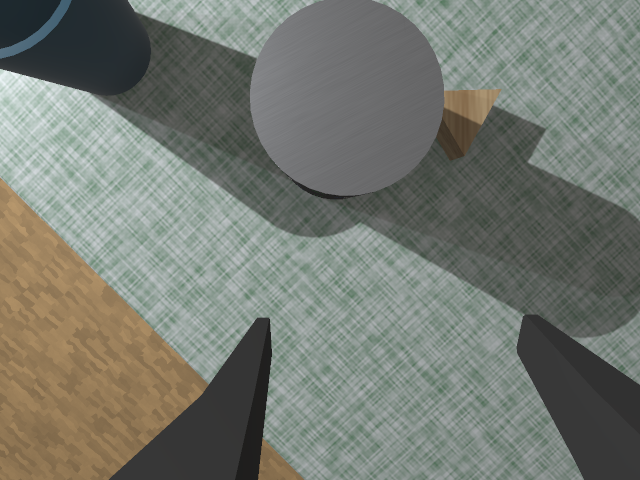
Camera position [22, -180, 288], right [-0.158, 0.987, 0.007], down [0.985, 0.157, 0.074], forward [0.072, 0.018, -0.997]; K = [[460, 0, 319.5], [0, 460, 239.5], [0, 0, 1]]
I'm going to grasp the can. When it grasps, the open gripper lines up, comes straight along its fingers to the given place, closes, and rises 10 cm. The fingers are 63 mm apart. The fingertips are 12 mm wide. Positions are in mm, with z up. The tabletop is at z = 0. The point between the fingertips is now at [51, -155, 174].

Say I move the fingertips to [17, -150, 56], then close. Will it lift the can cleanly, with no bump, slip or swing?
No

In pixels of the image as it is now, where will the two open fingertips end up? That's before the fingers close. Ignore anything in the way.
[315, 205] and [440, 204]

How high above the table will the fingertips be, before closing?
56 mm
